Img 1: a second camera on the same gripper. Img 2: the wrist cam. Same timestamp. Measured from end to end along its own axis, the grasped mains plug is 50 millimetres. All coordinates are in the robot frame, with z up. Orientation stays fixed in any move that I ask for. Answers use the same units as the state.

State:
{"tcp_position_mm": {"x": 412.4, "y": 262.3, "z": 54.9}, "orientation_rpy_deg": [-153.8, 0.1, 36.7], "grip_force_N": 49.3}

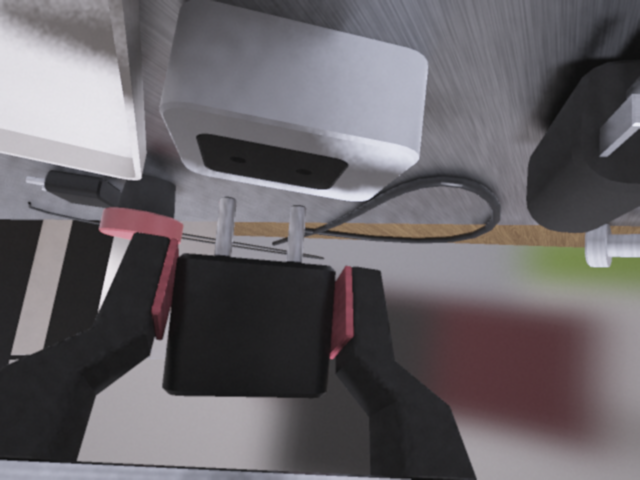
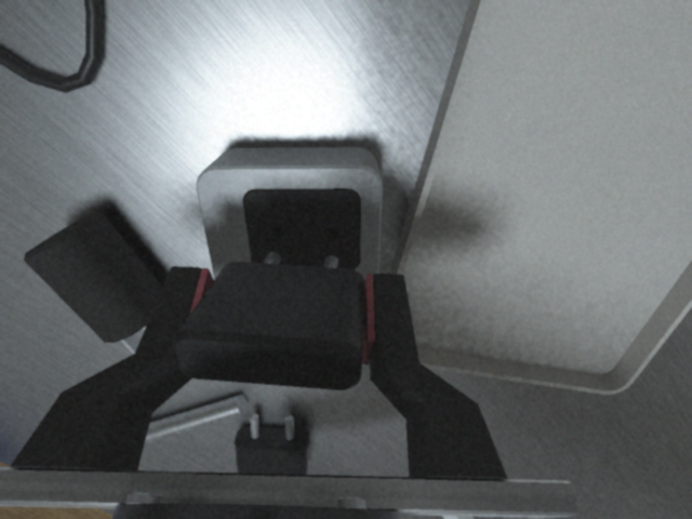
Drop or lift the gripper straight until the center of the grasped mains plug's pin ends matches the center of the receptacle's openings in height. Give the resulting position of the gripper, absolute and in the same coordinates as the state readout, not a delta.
{"x": 412.4, "y": 262.3, "z": 43.2}
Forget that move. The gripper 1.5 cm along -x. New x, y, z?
{"x": 397.4, "y": 262.3, "z": 54.9}
